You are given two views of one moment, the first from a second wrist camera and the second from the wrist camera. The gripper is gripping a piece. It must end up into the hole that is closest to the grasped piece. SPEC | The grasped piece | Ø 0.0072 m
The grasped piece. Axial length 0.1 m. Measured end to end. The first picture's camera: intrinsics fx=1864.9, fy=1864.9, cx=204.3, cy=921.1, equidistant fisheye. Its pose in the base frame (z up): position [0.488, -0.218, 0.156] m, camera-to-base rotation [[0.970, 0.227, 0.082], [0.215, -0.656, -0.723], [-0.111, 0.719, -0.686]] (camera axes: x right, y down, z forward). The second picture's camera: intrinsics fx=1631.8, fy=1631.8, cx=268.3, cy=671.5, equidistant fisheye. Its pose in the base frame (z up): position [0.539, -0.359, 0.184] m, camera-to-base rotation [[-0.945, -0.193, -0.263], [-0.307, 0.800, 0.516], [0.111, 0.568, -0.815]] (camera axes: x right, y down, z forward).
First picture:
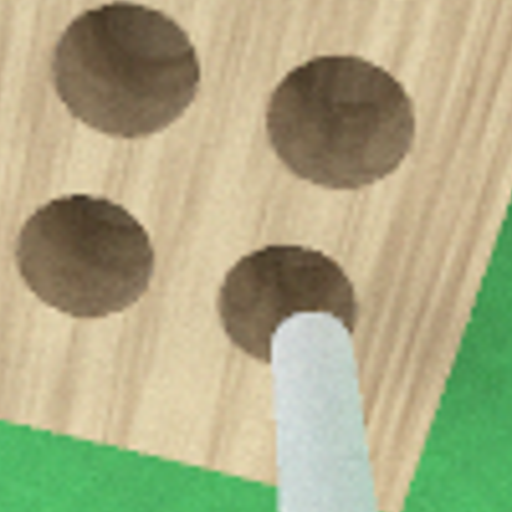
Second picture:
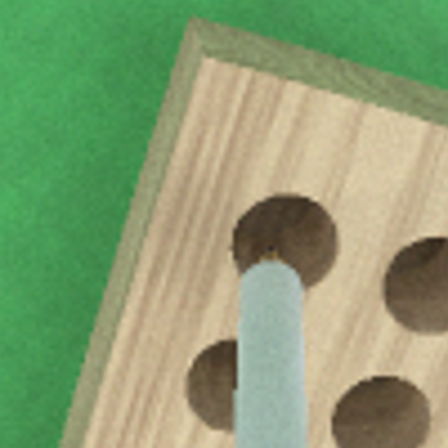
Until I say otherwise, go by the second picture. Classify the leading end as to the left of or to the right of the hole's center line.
left
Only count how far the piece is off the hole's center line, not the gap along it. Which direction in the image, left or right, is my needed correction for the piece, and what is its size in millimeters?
Right, 2 mm
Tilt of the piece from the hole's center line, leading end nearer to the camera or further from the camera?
nearer
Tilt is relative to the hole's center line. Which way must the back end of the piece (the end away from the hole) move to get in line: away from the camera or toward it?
Toward it
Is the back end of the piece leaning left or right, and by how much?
Left, 8°
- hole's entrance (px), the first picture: (287, 308)
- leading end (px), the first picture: (307, 305)
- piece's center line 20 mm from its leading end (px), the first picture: (316, 390)
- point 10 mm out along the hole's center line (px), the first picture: (279, 358)
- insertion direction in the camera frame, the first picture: [0.11, -0.72, 0.69]
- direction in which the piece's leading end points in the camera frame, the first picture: [0.01, -0.65, 0.76]
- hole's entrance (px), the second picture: (285, 245)
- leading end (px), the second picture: (270, 249)
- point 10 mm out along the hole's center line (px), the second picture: (296, 274)
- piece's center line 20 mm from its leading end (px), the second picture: (270, 326)
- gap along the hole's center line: 0.0 cm
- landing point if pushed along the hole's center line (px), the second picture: (270, 249)
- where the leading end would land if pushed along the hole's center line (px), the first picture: (307, 304)
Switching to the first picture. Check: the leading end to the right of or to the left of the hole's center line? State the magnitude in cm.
0.2 cm right
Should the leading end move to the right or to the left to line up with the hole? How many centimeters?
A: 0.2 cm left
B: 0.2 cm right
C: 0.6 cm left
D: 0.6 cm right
A
